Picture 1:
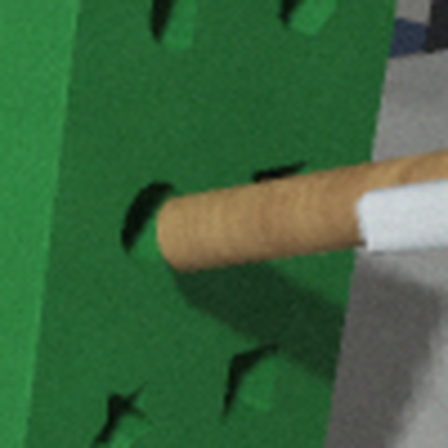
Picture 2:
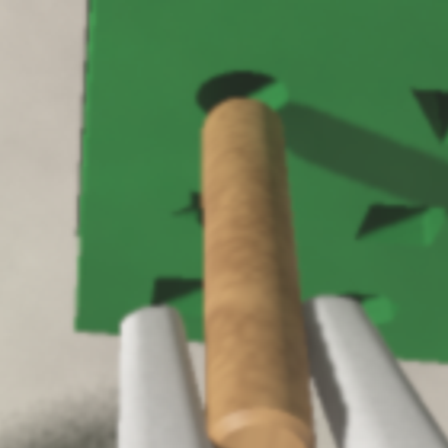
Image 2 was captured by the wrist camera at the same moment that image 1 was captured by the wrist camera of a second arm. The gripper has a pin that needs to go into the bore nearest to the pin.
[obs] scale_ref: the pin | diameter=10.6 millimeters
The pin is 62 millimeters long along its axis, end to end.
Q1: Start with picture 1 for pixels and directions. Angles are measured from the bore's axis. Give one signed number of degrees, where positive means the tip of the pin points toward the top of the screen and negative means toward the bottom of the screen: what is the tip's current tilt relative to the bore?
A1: -22
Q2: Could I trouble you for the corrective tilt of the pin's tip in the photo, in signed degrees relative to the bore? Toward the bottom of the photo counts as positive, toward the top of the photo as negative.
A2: -22°
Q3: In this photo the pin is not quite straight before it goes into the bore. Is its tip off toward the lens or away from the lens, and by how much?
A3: Away from the lens, 12°
